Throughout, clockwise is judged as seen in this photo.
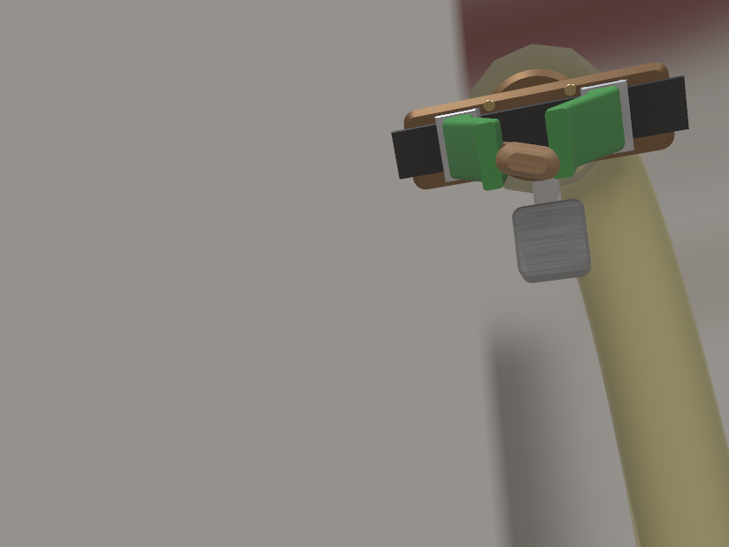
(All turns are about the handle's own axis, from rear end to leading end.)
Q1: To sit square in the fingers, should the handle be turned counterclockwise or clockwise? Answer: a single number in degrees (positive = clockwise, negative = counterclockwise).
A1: -19

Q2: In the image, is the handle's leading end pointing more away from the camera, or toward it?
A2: Toward

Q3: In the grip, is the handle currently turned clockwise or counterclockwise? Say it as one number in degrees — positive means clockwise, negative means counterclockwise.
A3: 19
